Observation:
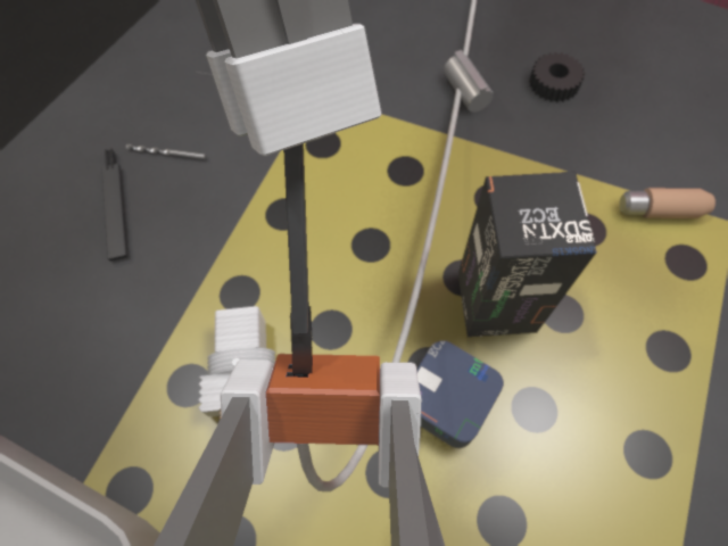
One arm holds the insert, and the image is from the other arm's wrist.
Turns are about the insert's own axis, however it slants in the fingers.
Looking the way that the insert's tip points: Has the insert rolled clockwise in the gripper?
Yes
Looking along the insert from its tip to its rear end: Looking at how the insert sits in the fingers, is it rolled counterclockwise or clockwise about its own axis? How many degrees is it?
20.0° counterclockwise
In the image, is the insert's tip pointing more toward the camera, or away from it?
Away
